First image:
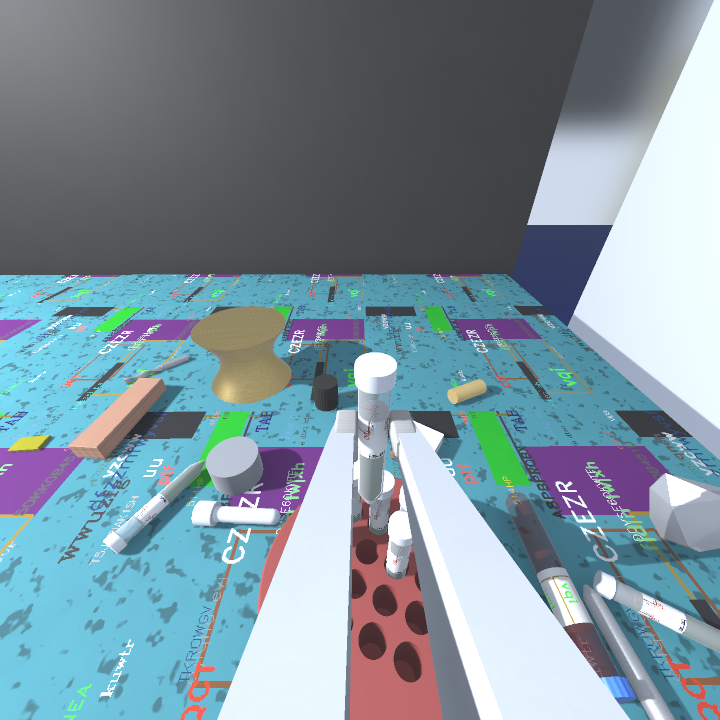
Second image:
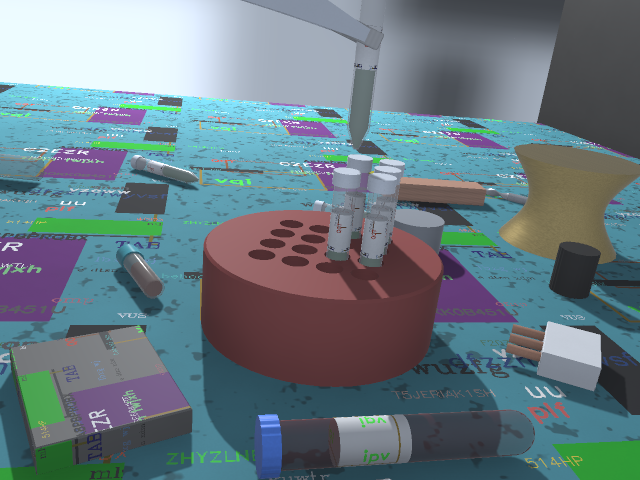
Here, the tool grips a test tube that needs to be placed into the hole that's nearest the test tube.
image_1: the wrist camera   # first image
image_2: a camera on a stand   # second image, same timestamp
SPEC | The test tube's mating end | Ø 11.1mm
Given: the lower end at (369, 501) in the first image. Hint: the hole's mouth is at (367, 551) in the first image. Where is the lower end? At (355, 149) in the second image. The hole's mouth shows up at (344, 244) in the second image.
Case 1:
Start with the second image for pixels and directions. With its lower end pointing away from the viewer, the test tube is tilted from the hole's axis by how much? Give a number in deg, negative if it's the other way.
0
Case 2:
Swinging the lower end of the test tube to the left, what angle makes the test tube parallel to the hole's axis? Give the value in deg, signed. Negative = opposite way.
0
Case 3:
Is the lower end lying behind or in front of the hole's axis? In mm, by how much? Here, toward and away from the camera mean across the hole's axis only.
In front, 0.3 mm
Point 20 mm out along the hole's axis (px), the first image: (368, 533)
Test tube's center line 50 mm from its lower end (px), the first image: (373, 425)
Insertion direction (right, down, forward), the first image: [0.00, 0.81, 0.58]
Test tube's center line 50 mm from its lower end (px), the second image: (368, 43)
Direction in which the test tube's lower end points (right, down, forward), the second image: [-0.10, 0.93, 0.36]
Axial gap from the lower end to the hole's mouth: 50.8 mm
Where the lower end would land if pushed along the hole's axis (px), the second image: (343, 244)
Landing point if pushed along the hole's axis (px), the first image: (367, 552)
